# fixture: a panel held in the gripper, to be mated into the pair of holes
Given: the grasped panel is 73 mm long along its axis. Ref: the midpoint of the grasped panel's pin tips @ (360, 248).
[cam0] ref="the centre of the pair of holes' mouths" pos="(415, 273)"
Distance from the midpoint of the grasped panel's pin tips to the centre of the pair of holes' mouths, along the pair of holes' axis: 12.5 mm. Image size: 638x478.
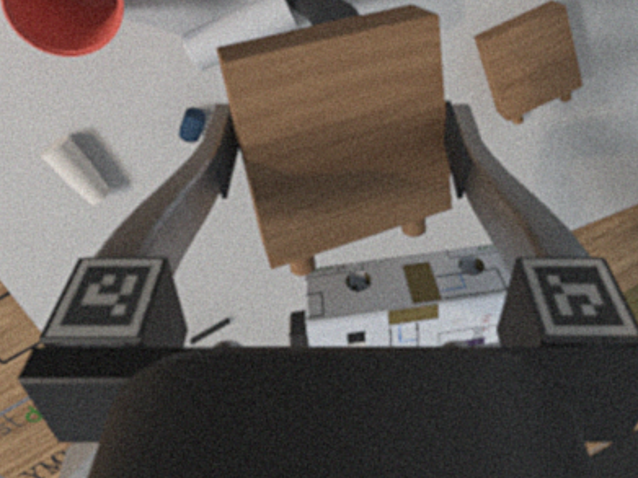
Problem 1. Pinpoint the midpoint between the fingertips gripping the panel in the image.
(342, 117)

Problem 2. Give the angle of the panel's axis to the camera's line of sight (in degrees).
51

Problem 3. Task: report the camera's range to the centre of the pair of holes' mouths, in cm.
18.7 cm

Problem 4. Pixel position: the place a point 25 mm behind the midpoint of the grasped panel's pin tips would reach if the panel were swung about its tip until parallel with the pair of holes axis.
(356, 187)

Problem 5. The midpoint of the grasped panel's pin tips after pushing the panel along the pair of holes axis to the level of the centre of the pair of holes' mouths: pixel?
(362, 276)

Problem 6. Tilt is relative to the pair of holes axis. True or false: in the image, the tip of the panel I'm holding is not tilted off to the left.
True

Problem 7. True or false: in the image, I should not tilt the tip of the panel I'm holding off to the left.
False

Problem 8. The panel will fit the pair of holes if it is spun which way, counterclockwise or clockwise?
clockwise

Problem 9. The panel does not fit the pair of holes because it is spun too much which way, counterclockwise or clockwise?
counterclockwise

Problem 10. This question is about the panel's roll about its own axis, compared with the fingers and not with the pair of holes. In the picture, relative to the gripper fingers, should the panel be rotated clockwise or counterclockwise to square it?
It should be rotated clockwise.

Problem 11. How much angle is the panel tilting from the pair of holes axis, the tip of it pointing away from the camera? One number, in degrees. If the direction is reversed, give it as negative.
-6

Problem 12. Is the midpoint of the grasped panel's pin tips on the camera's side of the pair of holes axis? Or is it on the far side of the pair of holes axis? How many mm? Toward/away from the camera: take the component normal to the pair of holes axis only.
1 mm to the camera's side

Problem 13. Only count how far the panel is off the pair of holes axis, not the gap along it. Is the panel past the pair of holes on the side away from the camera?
No
